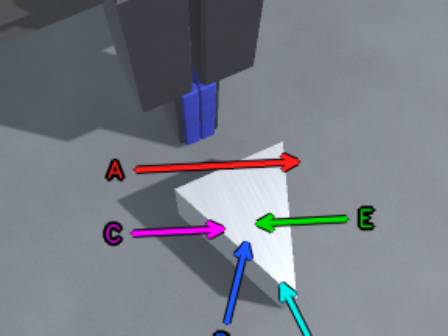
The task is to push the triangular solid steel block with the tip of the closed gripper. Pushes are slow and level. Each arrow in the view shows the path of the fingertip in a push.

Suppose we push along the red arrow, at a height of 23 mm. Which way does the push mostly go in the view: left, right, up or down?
right

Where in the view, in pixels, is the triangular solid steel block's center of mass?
(247, 220)

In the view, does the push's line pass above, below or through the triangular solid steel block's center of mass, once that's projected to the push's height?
Above it

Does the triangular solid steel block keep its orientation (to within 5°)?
No.
